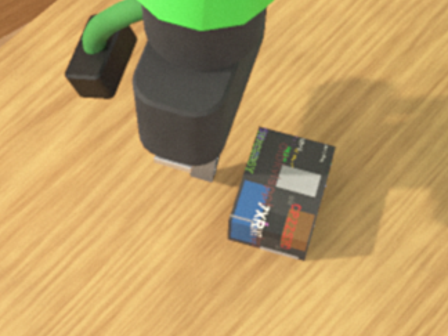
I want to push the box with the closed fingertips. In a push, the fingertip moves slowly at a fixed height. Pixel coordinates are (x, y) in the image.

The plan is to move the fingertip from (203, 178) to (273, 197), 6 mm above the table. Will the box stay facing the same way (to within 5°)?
Yes
